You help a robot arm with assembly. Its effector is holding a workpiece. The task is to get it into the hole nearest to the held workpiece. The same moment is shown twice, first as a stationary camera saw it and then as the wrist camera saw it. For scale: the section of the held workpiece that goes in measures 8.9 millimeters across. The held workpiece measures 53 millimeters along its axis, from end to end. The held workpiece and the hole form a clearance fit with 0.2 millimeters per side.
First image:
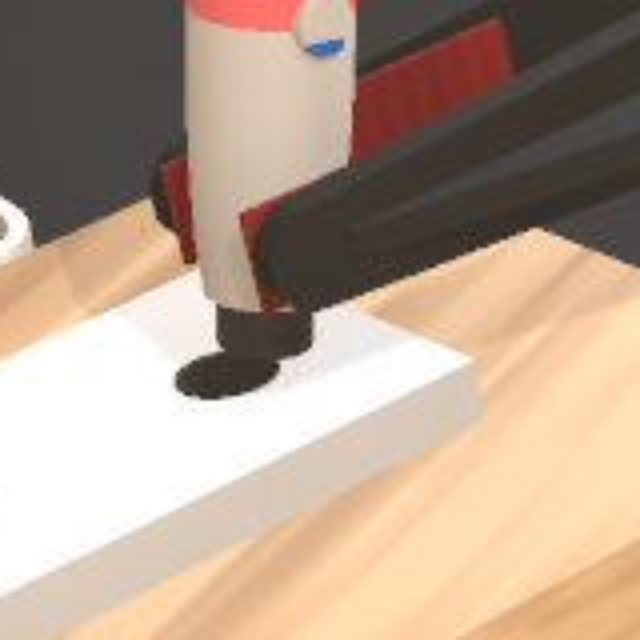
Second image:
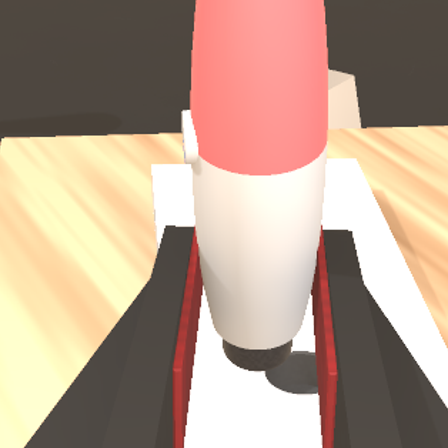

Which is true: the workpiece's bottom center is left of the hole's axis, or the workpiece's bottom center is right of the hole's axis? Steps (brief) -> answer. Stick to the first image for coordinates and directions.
Bottom at [265, 343], hole at [226, 374]
Gap along the axis ≈ 4.7 mm
Pushed straight in, it lands at [273, 389]
Its miss has a component of 42.9 px right
Scale that way ≈ 10.95 px/mm
Offset = 42.9 / 10.95 = 3.9 mm
Answer: right

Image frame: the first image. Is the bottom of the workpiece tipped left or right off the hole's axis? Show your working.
Bottom at [265, 343]
30 mm back along its center line: [270, 33]
If it were straight, that would be at [212, 47]
The difference has a component of 60.5 px right
At about 11.29 px/mm, that's 60.5 / 11.29 = 5.4 mm
Its top leans asin(5.4 / 30) = 10° that way, so its bottom points left
Answer: left

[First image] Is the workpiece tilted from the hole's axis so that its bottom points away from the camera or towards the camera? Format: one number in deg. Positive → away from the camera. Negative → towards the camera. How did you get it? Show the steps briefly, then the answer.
If it were straight, the workpiece would be seen about 64° from end-on
It's seen about 69° from end-on
Its top leans 69 - 64 = 5° away from the camera, so its bottom points towards the camera
Answer: -5

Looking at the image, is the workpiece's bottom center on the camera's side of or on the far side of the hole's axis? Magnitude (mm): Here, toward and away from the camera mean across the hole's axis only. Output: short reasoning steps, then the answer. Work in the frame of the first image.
The first image: bottom at [265, 343], hole at [226, 374]
The second image: bottom at [257, 347], hole at [302, 372]
Let g be the gap along the axis, d the offset away from the first image's camera, and s the offset to the right in the first image
s ≈ 3.9 mm
In the first image it looks 2.1 mm out along the axis: 0.9 g + 0.44 d = 2.1
In the second image it looks -5.9 mm across the axis (right is positive): 0.93 d - 0.38 s = -5.9
Solving: g = 4.7 mm, d = -4.8 mm
Answer: camera's side, 4.8 mm
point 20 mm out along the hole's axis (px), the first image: [191, 181]
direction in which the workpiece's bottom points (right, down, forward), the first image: [-0.07, 0.94, 0.33]
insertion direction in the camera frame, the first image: [0.09, 0.90, 0.43]
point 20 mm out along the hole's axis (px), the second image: [308, 237]
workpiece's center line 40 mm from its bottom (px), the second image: [259, 77]
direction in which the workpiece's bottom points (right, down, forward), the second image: [-0.02, 0.78, 0.63]
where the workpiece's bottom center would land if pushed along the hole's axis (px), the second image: [256, 378]

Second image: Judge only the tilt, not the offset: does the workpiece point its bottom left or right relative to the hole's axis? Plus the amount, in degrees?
0°

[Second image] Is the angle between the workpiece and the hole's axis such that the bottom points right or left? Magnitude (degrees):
0°

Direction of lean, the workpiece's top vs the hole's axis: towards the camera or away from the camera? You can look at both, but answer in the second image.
towards

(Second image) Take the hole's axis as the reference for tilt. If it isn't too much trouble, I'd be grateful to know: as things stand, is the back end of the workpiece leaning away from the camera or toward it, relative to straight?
Toward
